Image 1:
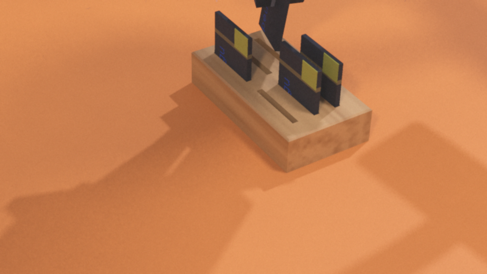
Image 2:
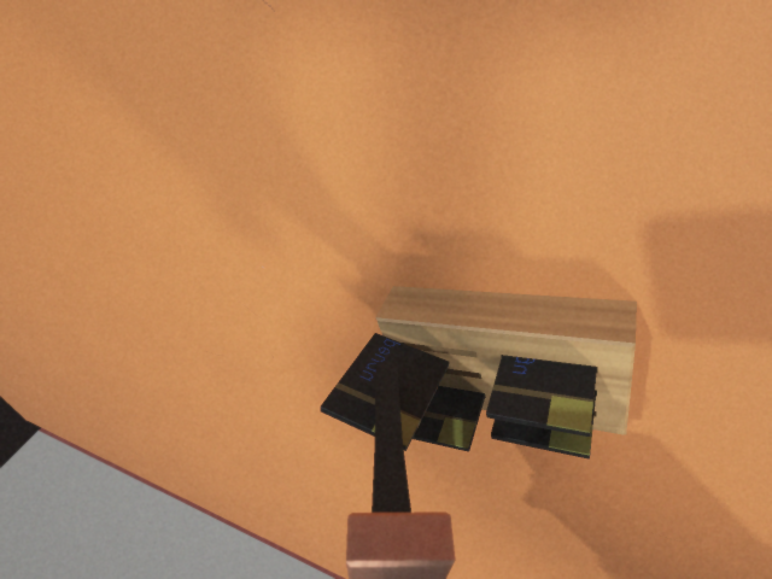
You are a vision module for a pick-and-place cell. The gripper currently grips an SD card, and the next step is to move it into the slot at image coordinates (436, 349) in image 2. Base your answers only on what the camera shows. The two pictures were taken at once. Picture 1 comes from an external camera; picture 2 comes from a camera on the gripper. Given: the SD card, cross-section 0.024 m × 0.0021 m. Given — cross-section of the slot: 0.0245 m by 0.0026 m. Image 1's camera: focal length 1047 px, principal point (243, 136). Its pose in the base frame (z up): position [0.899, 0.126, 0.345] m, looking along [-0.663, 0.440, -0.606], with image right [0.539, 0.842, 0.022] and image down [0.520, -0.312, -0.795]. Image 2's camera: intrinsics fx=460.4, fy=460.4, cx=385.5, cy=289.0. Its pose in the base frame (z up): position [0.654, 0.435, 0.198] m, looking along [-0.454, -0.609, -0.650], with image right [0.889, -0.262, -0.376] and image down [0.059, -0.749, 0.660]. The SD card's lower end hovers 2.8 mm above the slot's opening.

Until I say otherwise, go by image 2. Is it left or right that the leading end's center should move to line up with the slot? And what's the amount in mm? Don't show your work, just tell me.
6.9 mm right

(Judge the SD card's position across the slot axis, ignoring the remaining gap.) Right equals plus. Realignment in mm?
6.9 mm

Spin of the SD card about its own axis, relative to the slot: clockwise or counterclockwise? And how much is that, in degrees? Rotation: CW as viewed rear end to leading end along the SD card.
18° clockwise

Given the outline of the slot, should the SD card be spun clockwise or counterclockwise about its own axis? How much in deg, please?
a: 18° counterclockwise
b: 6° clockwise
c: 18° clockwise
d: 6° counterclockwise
a

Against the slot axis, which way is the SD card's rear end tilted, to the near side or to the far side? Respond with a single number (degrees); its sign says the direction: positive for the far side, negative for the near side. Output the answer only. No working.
-9

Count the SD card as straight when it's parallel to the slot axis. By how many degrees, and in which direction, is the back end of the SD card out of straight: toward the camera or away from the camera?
9°, toward the camera
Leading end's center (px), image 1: (268, 37)
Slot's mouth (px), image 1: (272, 52)
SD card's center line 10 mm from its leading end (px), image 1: (273, 15)
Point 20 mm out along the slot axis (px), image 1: (274, 9)
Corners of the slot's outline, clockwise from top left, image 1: (253, 39), (259, 37), (292, 66), (287, 67)
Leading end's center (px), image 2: (411, 348)
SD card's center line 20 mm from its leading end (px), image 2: (382, 395)
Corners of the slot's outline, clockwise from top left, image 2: (398, 342), (476, 351), (477, 357), (400, 347)
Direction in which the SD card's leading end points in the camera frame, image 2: [0.42, -0.52, 0.74]
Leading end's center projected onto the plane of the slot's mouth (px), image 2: (414, 341)
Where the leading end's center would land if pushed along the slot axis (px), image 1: (268, 43)

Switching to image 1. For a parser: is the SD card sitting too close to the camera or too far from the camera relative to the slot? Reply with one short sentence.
It is too far from the camera.

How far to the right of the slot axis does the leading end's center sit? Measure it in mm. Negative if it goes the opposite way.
-1.9
